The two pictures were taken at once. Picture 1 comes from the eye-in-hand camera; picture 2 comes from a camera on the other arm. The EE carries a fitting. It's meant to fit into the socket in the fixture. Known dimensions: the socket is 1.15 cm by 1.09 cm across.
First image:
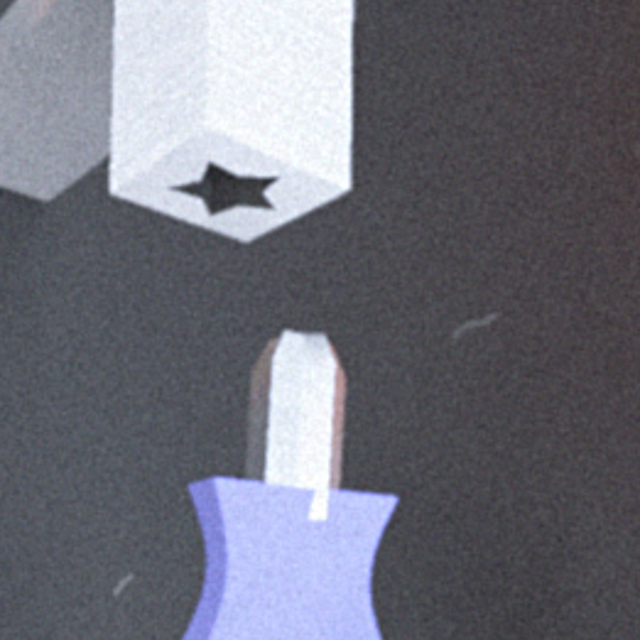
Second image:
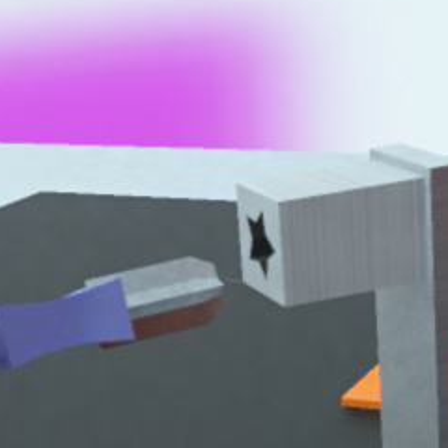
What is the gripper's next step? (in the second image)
Tilt the fitting's rear end 2.7° toward the top of the picture, pivoting on its tip. Turn it 17.6° clockwise, as seen from its rear end. Shift the fitting 5.1 mm toward the top of the picture and 10.3 mm further from the camera. Then push it straight in.
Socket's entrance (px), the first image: (228, 191)
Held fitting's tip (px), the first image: (301, 340)
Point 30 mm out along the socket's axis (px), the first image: (223, 502)
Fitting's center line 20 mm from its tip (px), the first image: (290, 529)
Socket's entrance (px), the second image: (259, 243)
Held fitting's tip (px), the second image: (216, 286)
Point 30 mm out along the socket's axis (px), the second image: (71, 276)
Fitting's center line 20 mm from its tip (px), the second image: (83, 317)
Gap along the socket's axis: 11.6 mm
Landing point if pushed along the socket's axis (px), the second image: (290, 272)
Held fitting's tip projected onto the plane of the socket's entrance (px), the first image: (303, 232)
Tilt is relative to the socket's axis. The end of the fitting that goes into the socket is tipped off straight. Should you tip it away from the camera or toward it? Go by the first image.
away
